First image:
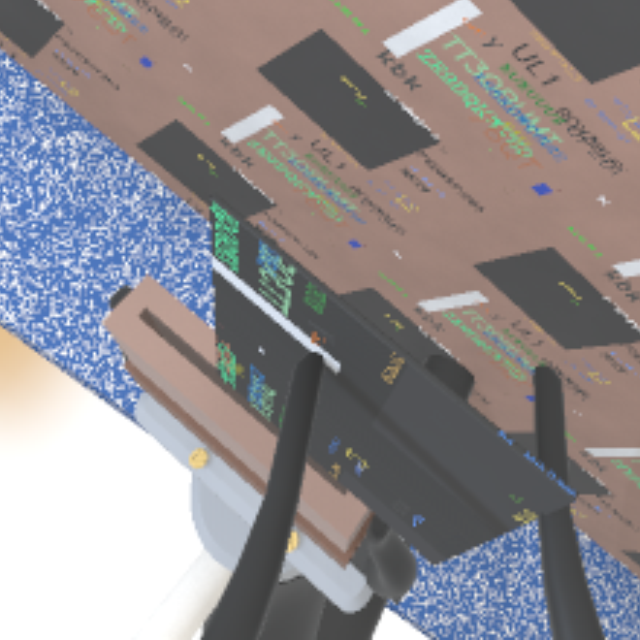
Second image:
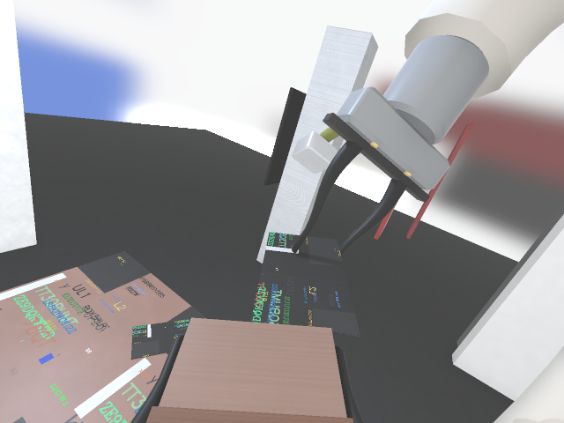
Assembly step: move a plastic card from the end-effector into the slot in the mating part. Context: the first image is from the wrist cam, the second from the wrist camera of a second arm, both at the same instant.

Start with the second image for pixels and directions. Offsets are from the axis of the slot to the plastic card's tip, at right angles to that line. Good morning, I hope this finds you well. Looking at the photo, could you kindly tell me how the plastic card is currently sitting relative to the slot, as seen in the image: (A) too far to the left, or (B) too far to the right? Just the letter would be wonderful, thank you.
B

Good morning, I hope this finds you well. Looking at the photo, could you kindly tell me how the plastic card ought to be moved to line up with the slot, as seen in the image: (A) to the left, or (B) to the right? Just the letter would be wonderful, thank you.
A

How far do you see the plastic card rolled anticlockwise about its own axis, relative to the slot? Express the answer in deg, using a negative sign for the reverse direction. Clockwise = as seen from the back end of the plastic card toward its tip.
0

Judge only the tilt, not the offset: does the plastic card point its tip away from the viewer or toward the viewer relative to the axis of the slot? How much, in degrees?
Toward, 4°

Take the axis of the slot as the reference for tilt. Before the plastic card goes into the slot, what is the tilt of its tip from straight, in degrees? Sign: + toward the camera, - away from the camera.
+4°

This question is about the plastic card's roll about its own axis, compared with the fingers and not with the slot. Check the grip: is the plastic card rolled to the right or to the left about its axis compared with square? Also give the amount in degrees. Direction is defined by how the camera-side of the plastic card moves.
Left, 32°

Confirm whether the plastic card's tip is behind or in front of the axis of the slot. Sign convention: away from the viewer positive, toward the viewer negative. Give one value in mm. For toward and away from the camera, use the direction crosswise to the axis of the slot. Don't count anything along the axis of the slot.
2.3

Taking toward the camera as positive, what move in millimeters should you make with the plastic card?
2.3 mm
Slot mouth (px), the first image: [240, 397]
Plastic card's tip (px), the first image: [323, 464]
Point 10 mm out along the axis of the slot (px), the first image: [236, 386]
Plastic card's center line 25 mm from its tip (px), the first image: [335, 439]
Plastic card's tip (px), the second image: [305, 329]
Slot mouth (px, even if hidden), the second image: [261, 330]
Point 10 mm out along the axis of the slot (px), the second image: [263, 313]
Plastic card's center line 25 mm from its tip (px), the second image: [304, 292]
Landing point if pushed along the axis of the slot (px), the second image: [305, 334]
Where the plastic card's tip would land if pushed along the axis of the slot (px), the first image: [323, 466]
